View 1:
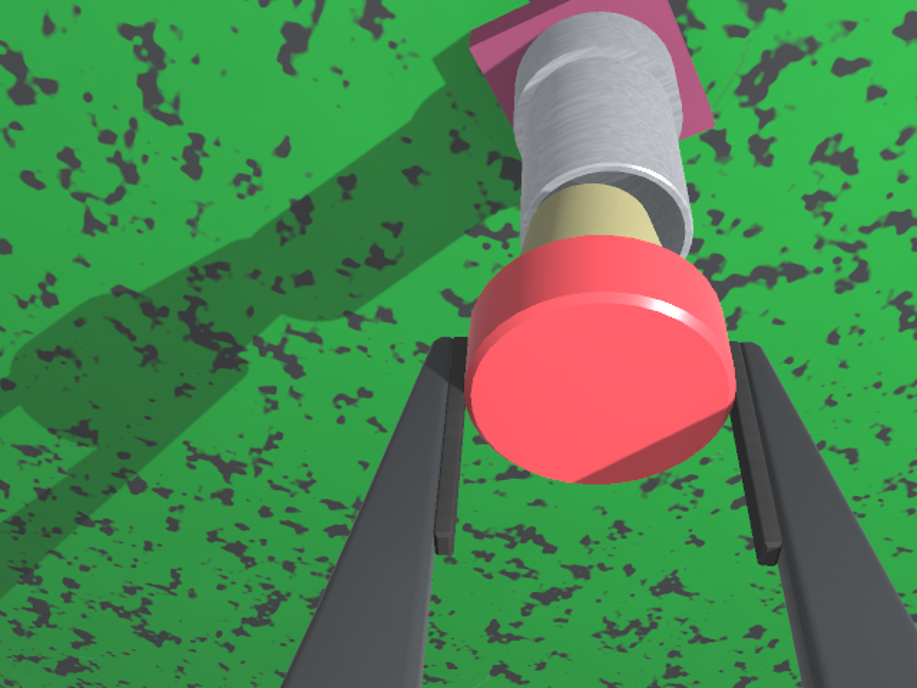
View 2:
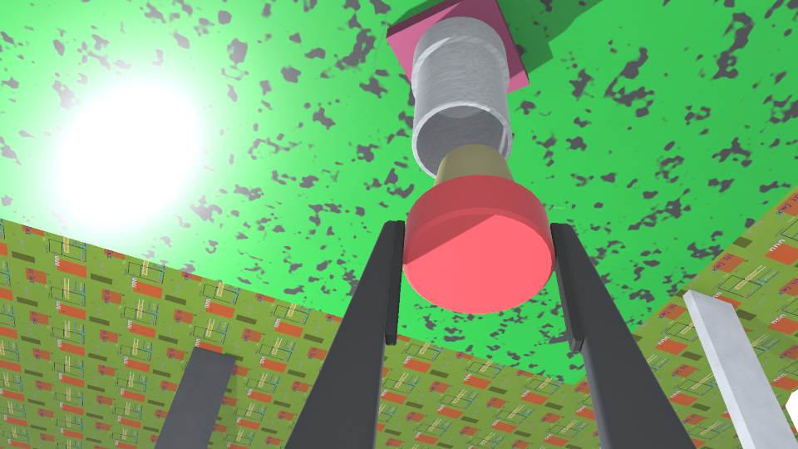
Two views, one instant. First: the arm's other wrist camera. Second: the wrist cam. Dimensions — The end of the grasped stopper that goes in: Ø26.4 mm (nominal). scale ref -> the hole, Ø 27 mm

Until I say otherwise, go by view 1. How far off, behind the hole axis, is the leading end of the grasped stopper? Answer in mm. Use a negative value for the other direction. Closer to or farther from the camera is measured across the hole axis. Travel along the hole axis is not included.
-5.5

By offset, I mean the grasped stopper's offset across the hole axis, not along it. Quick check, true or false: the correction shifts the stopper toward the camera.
False

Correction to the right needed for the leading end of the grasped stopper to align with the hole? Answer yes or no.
yes

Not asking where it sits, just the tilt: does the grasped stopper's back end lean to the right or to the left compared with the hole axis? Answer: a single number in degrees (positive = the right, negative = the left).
0

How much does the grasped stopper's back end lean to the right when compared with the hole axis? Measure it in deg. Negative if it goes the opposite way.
0

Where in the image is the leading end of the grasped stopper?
[589, 235]

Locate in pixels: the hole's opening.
[605, 238]

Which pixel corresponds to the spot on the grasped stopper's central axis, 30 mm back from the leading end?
[595, 359]

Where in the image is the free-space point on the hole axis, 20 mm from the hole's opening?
[611, 312]

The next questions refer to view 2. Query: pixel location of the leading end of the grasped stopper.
[473, 173]

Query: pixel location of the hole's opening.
[461, 145]

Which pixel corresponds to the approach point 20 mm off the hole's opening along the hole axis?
[463, 187]

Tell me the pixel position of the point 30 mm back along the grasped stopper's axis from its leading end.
[476, 243]

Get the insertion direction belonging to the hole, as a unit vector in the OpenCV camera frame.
[0.06, -0.67, 0.74]

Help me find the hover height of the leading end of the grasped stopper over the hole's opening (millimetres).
6.5 mm

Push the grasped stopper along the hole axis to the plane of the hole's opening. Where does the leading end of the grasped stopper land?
[472, 160]

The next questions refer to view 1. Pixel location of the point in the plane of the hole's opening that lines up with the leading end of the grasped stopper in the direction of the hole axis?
[587, 213]
